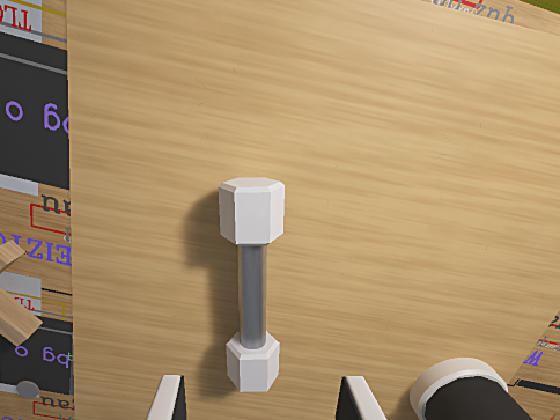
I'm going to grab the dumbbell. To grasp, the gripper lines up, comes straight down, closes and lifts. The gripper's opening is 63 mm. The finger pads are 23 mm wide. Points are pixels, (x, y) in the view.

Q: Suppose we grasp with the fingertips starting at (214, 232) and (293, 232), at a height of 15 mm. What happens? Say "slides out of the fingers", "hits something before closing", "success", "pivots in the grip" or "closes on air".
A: pivots in the grip
